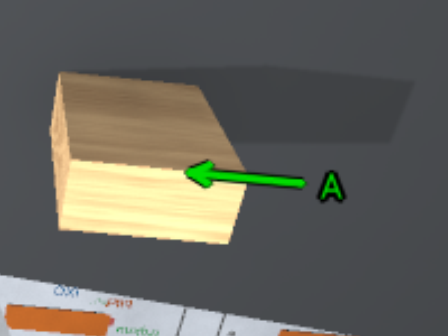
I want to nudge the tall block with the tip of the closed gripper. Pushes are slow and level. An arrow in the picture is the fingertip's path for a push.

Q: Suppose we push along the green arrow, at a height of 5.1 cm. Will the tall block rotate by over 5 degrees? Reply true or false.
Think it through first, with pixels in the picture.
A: The push goes from (301, 183) to (190, 172).
In the picture, it goes mostly left.
The center of mass is at (135, 150). Projected to the push's height, it's at (140, 164).
The push's line passes through the center of mass.
Pushing left, through the center of mass, slides it with almost no turn.
Answer: false
